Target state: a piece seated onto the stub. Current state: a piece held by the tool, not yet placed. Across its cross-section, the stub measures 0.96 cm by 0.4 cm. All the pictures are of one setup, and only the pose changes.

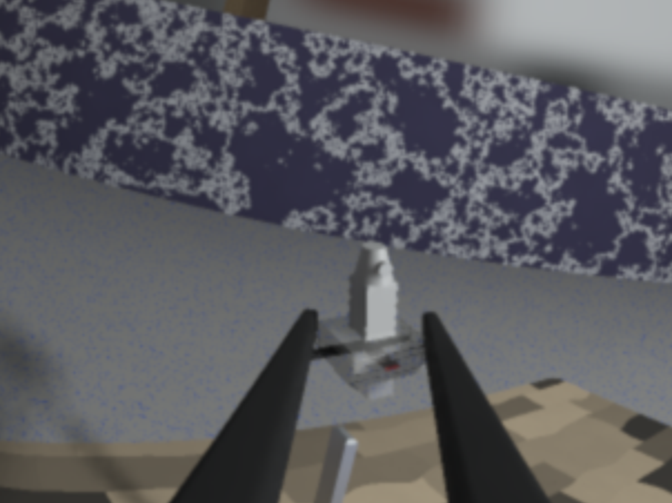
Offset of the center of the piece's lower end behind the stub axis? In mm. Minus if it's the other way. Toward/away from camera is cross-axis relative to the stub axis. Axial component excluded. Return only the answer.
3.3
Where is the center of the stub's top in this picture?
(345, 432)
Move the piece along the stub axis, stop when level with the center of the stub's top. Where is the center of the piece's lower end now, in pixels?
(358, 430)

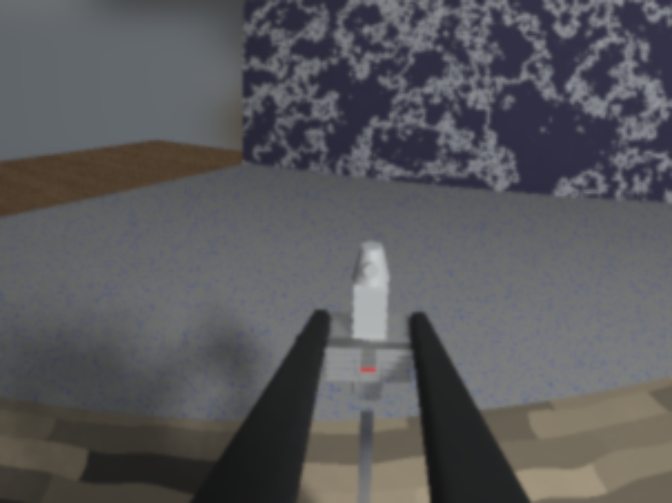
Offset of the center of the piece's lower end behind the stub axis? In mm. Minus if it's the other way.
0.0
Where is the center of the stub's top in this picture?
(366, 416)
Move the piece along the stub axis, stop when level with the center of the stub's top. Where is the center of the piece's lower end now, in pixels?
(366, 416)

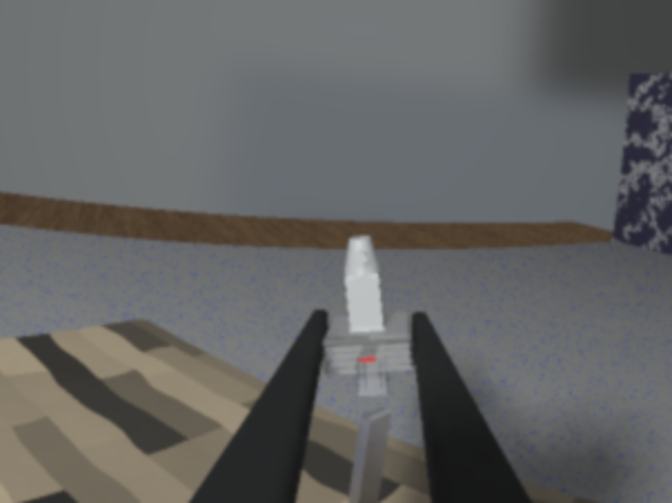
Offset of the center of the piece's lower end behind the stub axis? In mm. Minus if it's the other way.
-1.5
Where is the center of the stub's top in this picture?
(376, 411)
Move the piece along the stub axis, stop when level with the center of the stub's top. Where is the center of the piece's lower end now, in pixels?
(370, 412)

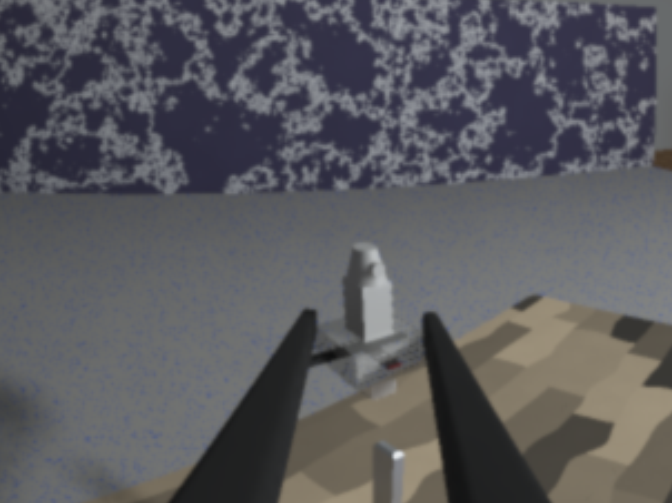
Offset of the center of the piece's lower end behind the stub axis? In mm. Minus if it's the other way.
5.8
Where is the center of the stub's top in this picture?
(388, 446)
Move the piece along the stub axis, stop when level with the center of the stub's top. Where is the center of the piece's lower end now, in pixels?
(371, 435)

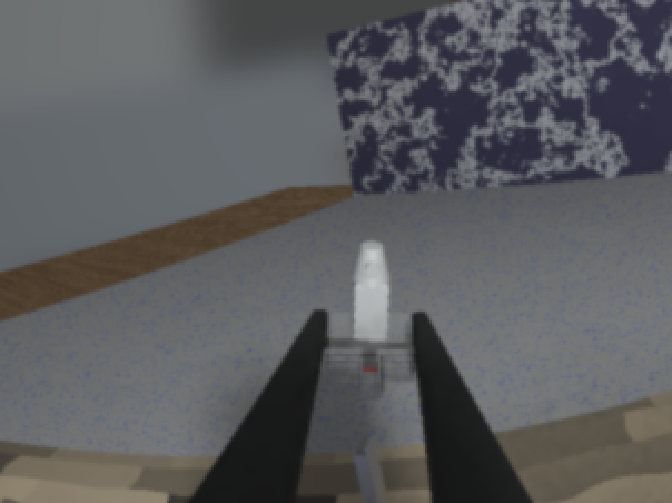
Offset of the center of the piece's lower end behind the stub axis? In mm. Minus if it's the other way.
12.7
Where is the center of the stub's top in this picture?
(363, 443)
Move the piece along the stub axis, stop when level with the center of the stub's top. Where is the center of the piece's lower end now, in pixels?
(373, 418)

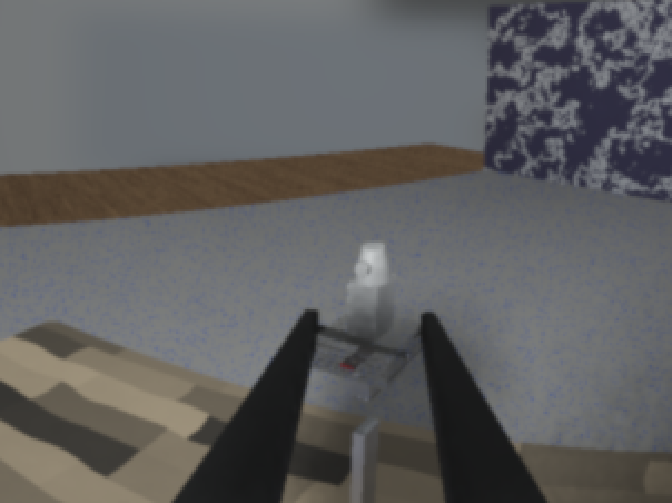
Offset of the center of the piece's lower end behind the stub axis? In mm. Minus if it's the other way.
0.0
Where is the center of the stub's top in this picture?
(366, 423)
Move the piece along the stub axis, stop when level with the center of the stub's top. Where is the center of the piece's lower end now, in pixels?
(366, 424)

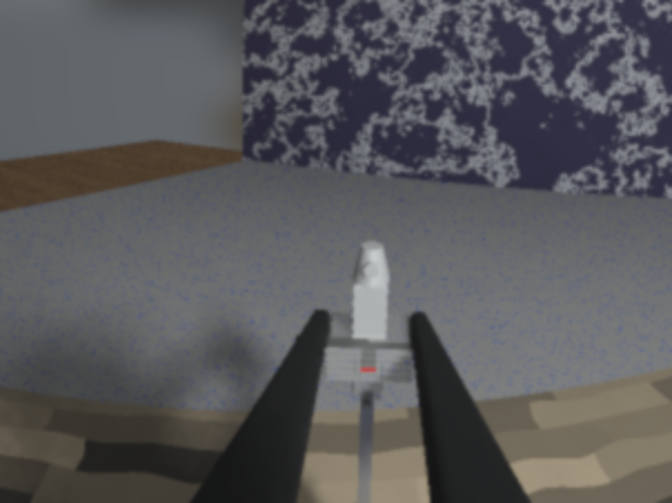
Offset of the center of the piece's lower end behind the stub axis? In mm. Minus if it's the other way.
0.0
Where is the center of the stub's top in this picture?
(367, 396)
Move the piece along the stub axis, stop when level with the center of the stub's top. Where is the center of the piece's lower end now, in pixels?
(367, 396)

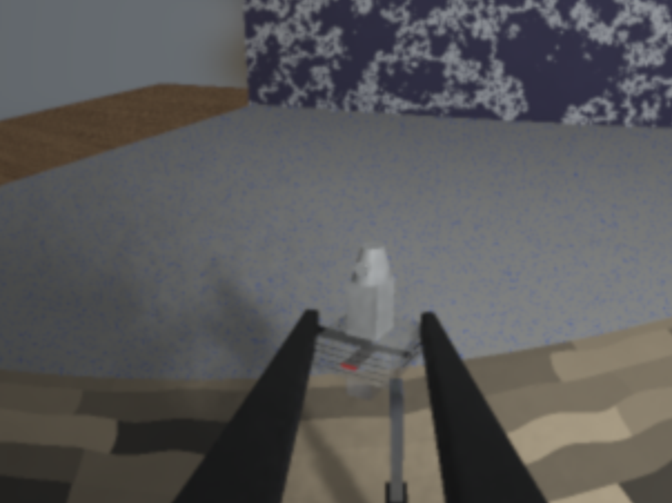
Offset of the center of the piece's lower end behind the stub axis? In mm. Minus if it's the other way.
-2.5
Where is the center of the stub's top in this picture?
(396, 385)
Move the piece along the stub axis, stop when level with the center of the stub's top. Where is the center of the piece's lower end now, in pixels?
(368, 391)
